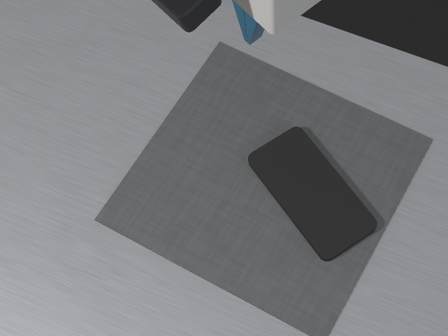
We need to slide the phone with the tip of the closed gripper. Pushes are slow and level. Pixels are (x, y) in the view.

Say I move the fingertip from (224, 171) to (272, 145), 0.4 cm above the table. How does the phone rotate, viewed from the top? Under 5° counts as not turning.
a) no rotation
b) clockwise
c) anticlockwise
b
